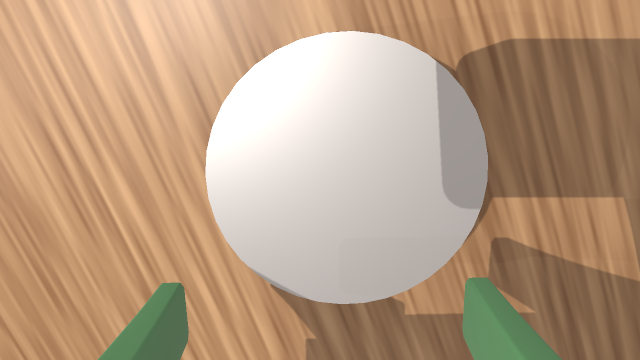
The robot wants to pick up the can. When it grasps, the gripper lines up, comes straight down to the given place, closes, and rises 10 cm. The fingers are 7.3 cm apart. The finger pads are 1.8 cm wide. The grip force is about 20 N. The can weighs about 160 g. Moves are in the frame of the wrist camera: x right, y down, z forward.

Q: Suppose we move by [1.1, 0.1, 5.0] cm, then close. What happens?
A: A finger catches its edge, and pushes it aside.
